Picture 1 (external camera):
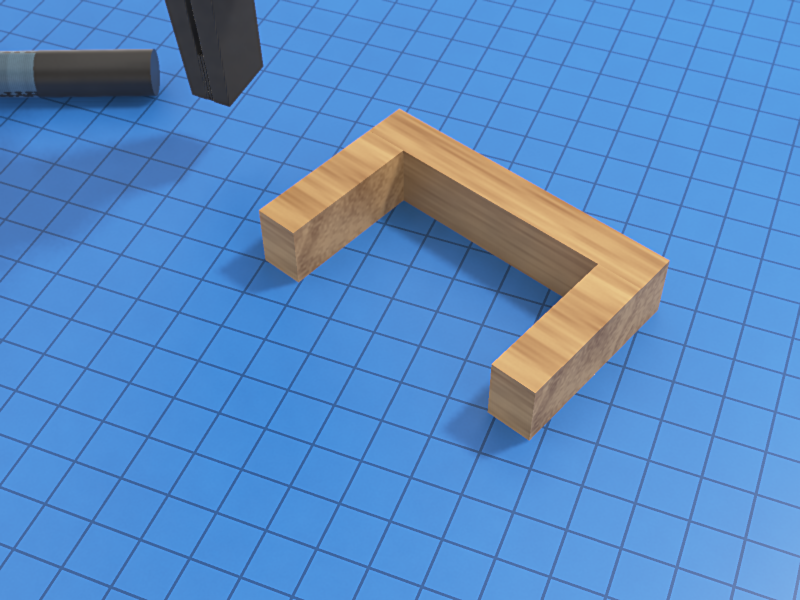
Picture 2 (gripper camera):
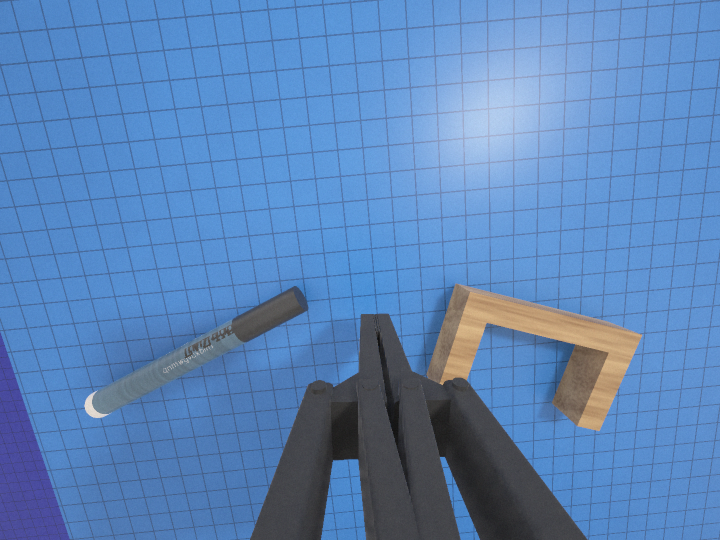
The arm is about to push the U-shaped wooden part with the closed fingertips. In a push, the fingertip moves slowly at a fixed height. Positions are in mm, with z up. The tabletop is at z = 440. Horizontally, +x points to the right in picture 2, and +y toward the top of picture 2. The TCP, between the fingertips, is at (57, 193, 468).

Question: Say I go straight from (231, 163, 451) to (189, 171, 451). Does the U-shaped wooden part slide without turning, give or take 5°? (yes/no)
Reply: yes
